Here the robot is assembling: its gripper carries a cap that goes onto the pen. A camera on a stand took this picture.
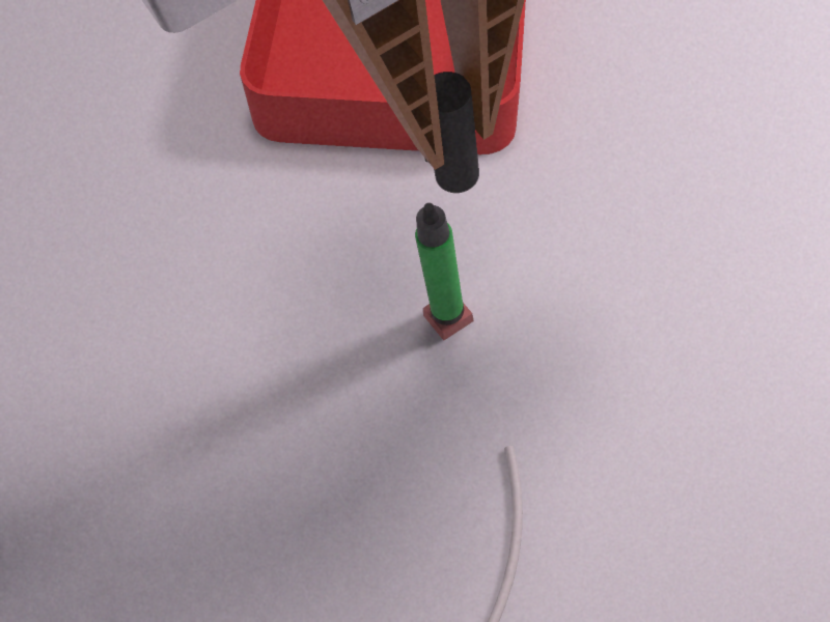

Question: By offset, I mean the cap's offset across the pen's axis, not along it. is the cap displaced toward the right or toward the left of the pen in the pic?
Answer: toward the right
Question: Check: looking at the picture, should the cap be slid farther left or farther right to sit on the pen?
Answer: Farther left
